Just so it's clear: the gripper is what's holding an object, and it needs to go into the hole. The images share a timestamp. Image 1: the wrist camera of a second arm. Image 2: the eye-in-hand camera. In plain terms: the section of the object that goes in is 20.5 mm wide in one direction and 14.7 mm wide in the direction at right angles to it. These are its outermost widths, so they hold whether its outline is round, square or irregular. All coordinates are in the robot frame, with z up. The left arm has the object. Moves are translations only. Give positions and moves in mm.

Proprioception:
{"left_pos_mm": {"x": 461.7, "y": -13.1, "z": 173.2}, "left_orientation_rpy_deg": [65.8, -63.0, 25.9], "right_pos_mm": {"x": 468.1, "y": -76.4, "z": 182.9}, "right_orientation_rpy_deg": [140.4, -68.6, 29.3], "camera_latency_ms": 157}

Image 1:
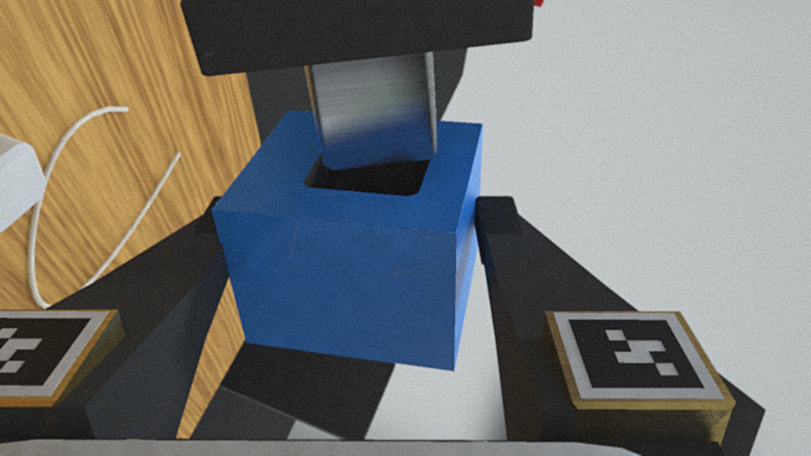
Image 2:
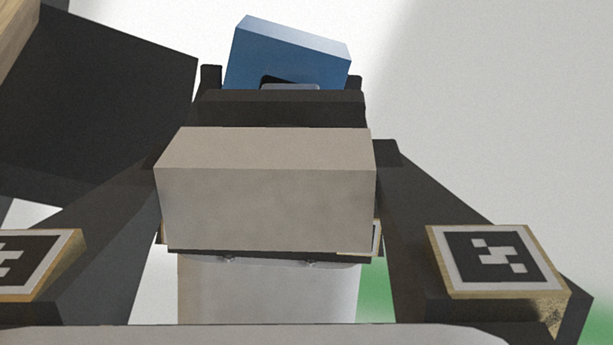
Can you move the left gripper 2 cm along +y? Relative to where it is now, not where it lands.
{"x": 0.0, "y": 20.0, "z": 0.0}
